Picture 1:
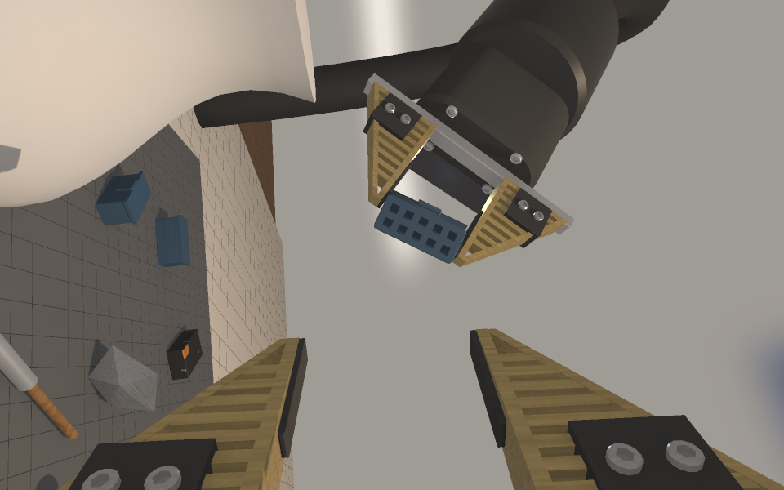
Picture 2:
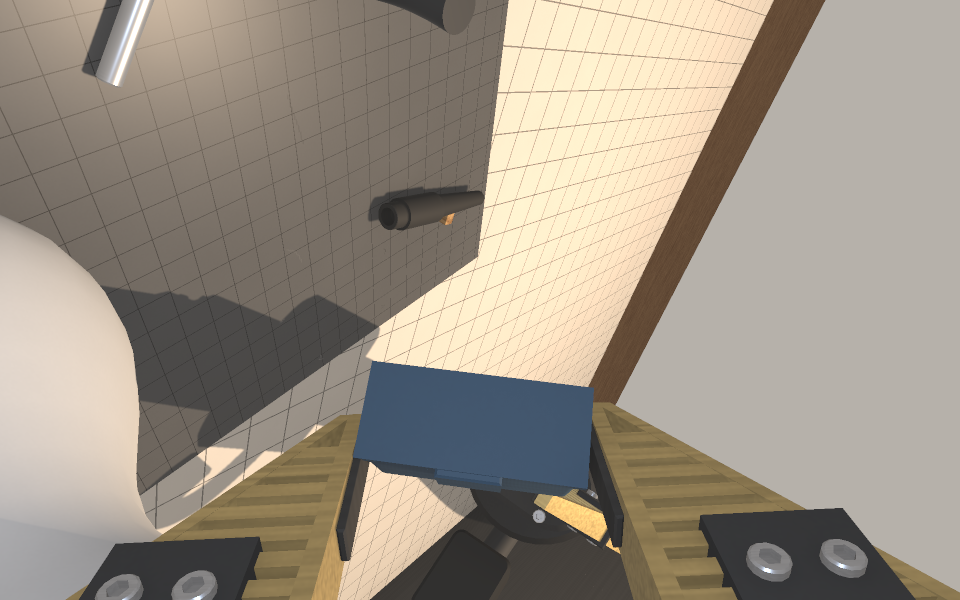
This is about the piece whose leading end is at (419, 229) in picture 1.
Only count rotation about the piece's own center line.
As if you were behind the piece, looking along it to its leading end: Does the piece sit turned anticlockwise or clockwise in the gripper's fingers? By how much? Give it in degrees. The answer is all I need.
10° clockwise
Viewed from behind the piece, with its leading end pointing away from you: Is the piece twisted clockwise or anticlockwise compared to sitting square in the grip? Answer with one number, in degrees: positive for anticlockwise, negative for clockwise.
-10
